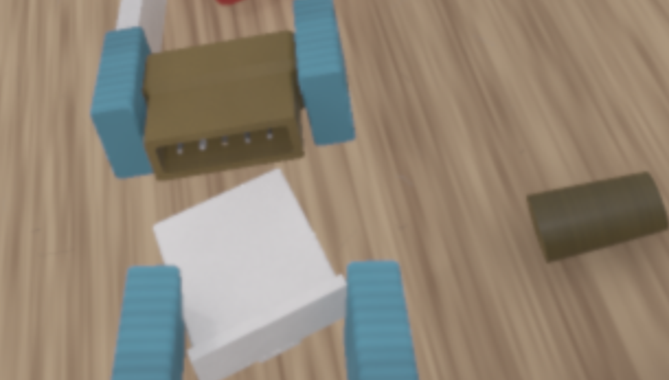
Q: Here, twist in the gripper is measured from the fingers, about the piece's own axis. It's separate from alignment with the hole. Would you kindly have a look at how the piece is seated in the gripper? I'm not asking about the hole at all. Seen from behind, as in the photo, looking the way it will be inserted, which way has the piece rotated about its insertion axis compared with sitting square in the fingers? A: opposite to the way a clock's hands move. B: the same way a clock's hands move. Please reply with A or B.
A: A
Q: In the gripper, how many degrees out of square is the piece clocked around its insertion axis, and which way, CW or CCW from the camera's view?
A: 13° CCW
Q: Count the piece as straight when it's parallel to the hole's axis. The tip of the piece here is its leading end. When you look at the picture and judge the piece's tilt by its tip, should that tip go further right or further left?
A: The tip should go further right.
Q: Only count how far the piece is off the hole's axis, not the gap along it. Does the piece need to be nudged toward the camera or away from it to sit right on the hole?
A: Toward it
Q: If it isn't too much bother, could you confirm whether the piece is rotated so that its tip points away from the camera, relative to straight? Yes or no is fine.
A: Yes
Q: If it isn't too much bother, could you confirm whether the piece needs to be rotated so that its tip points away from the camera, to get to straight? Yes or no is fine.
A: No
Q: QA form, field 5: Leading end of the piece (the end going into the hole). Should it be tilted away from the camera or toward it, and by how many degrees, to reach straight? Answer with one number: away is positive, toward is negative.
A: -4°
